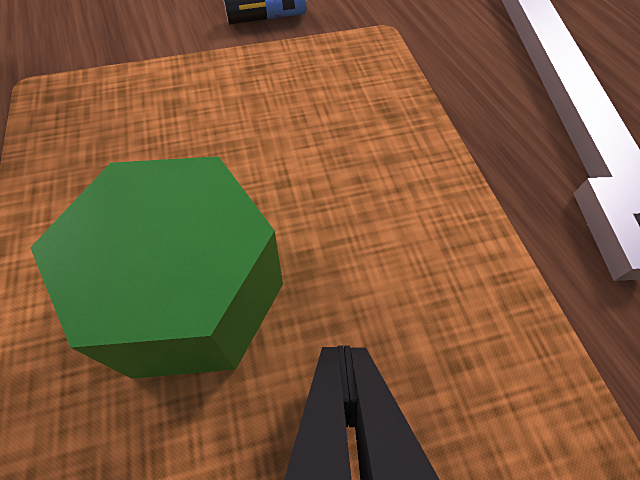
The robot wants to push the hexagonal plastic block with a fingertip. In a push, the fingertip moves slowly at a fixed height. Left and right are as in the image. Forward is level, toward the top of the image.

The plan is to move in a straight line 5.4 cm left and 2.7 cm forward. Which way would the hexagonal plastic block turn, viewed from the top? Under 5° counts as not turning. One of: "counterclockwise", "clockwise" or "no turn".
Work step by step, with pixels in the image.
The push goes from [343, 356] to [201, 284].
In the image, it goes mostly left.
The center of mass is at [174, 268]. Projected to the push's height, it's at [182, 279].
The push's line passes through the center of mass.
Pushing left, through the center of mass, slides it with almost no turn.
Answer: no turn

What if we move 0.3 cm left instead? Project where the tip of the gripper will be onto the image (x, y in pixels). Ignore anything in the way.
[336, 356]

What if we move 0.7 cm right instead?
[363, 356]
